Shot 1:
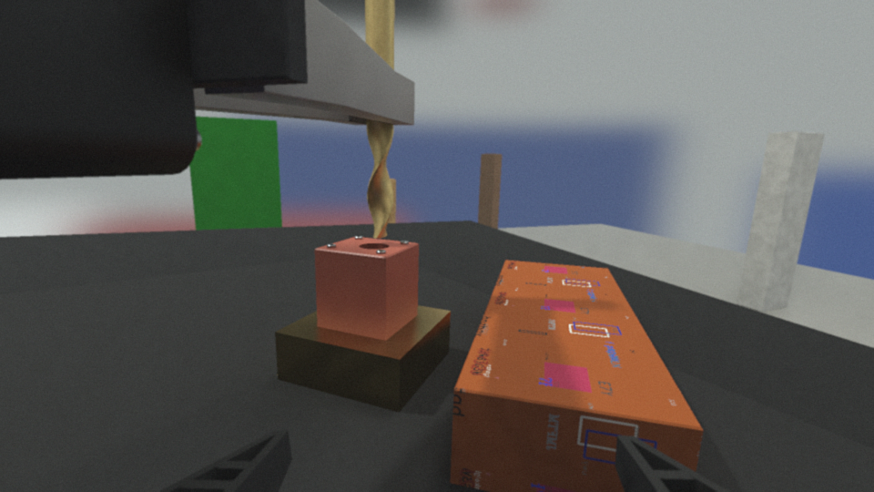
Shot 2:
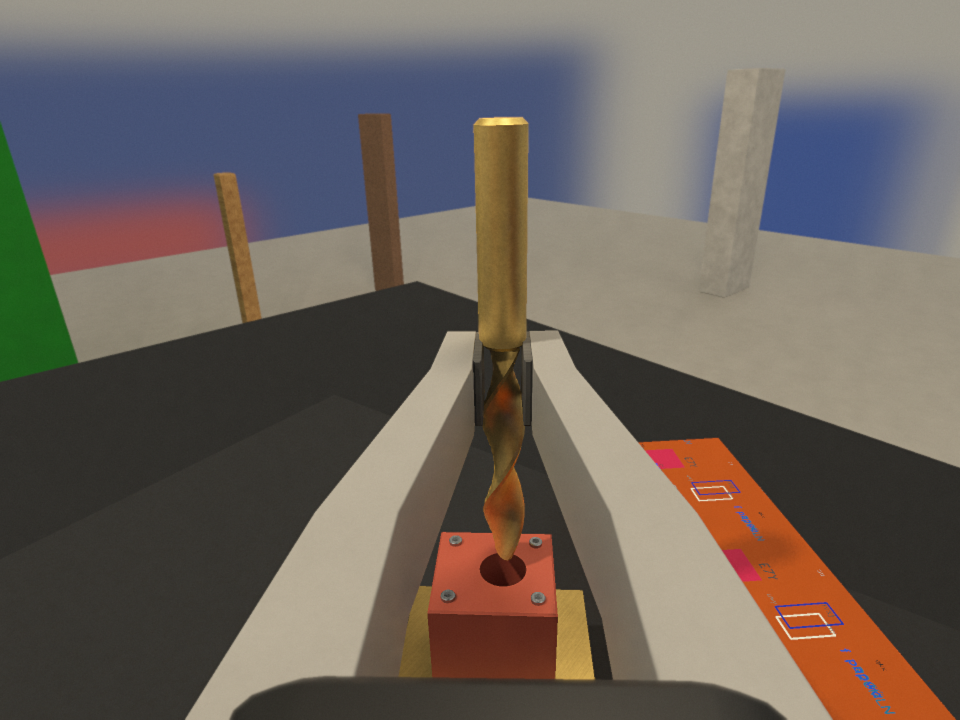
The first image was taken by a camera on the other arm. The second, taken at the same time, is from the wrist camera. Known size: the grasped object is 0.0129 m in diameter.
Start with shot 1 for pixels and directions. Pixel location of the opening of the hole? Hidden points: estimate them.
[374, 246]
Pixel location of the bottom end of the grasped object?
[380, 236]
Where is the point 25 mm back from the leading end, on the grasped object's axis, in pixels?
[380, 185]
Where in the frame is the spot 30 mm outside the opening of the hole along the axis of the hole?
[373, 183]
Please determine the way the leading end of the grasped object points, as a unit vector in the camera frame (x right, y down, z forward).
[-0.02, 0.98, 0.21]
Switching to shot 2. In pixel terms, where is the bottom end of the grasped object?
[504, 546]
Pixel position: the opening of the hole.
[503, 568]
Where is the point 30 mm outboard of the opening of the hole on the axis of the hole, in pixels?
[502, 490]
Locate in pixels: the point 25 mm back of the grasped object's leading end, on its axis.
[503, 481]
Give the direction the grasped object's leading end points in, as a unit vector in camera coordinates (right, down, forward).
[0.02, 0.92, 0.40]
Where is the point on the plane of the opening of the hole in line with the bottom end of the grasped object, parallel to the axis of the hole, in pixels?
[504, 556]
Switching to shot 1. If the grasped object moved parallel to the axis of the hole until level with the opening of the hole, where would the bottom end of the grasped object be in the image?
[380, 244]
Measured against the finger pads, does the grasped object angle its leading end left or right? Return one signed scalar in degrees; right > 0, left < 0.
0
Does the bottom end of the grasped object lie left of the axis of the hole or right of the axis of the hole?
right
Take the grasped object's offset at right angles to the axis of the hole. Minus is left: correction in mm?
-3.0 mm
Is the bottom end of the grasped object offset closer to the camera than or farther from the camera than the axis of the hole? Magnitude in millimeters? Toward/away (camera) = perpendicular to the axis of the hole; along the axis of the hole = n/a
4.8 mm farther
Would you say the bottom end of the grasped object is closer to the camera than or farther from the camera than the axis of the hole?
farther
